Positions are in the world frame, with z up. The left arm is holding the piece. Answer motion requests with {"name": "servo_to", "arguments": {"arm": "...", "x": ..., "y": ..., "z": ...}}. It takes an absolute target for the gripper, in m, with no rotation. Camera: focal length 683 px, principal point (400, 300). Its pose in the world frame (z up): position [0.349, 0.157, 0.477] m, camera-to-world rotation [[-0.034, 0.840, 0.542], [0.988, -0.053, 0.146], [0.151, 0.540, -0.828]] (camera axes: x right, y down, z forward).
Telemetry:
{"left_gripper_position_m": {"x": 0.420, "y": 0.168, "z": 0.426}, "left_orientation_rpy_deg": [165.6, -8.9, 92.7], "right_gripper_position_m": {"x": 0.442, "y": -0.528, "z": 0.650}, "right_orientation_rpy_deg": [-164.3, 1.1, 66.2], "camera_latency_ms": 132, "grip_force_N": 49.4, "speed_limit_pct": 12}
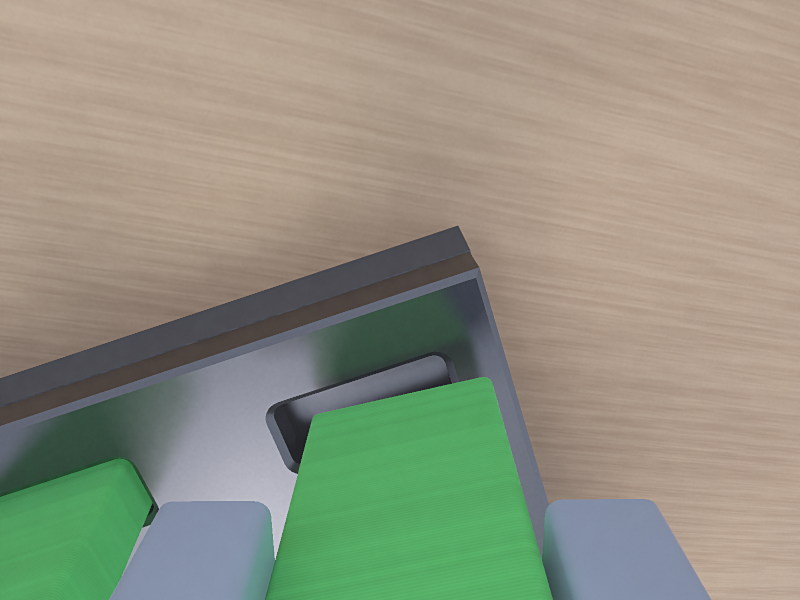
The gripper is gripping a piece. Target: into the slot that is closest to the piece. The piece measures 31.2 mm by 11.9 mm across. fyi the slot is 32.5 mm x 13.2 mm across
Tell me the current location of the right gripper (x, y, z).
{"x": 0.442, "y": -0.528, "z": 0.650}

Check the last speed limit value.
12%

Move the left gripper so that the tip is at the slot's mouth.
{"name": "servo_to", "arguments": {"arm": "left", "x": 0.423, "y": 0.162, "z": 0.419}}
